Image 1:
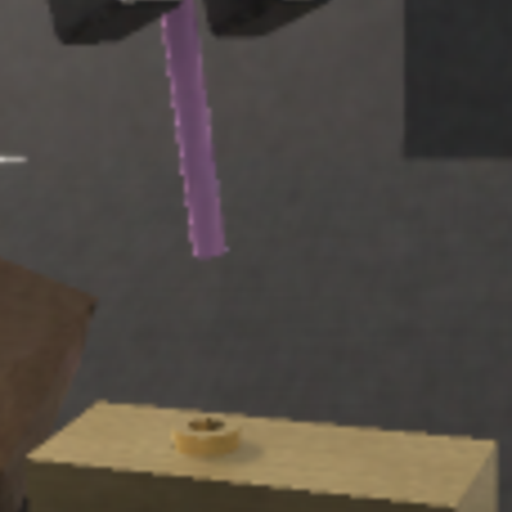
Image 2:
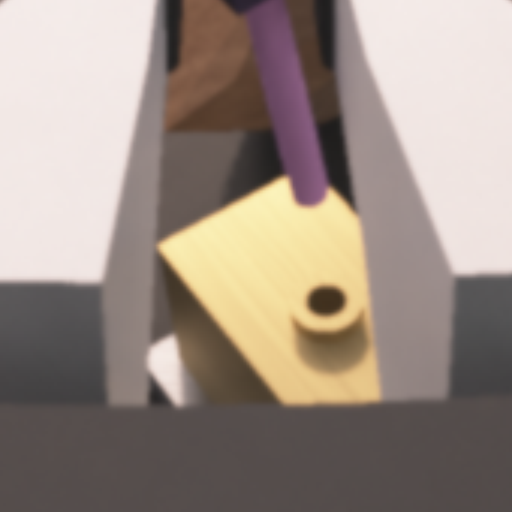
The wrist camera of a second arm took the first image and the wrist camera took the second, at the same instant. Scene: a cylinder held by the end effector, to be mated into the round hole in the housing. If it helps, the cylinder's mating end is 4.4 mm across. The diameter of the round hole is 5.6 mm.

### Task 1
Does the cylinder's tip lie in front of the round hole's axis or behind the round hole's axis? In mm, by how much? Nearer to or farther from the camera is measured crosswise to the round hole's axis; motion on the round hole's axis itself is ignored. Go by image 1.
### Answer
in front, 4 mm
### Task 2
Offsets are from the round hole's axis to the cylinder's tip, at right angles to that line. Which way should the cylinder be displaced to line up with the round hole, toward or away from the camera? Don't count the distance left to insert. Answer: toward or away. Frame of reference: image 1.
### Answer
away
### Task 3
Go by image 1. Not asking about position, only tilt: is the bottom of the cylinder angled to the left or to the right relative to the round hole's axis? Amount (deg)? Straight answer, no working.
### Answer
right, 5°
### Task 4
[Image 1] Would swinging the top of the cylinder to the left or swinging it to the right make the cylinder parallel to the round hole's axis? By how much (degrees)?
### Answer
right, 5°
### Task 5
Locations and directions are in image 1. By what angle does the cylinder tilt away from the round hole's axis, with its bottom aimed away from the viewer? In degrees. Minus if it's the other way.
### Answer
4
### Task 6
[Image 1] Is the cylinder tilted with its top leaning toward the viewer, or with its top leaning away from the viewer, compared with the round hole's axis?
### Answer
toward
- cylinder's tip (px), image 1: (209, 252)
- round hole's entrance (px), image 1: (206, 425)
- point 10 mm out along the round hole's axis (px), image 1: (204, 359)
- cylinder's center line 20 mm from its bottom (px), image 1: (190, 108)
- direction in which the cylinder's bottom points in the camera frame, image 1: [0.12, 0.89, 0.44]
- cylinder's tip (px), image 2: (310, 194)
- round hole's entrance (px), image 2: (326, 300)
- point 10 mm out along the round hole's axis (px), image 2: (323, 254)
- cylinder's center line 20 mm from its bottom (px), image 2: (282, 78)
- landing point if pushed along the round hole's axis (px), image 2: (319, 324)
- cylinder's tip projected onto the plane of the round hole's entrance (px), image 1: (216, 433)
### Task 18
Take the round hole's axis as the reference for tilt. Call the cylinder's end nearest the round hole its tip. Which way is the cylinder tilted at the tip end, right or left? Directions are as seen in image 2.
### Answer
Right
